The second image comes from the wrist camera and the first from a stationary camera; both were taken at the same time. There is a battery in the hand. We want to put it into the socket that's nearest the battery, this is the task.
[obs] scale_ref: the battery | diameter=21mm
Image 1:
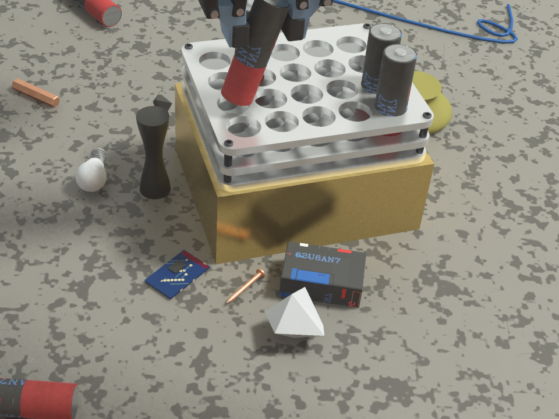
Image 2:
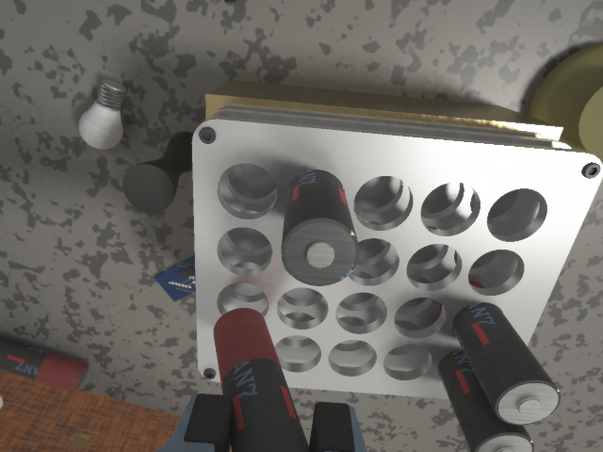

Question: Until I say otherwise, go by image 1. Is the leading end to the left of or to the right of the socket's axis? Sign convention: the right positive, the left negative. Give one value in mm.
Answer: 1.7

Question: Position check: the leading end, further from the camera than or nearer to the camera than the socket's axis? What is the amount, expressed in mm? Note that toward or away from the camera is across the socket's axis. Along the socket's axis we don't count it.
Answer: 5.0 mm nearer

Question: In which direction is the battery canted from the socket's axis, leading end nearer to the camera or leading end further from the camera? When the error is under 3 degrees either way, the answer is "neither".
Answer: Nearer

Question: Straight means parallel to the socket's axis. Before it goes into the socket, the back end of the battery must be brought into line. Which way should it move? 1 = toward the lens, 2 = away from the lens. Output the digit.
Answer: 1
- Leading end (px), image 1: [236, 96]
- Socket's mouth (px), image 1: [233, 103]
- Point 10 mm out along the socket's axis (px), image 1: [234, 90]
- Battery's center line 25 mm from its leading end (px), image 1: [249, 63]
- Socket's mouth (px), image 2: [242, 304]
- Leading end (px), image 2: [239, 328]
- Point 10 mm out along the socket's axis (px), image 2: [239, 319]
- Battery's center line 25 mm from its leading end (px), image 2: [251, 375]
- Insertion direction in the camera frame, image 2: [0.01, -0.44, 0.90]
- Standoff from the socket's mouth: 9.0 mm
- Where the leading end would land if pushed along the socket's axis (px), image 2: [242, 314]
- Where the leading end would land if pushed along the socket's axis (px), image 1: [236, 108]
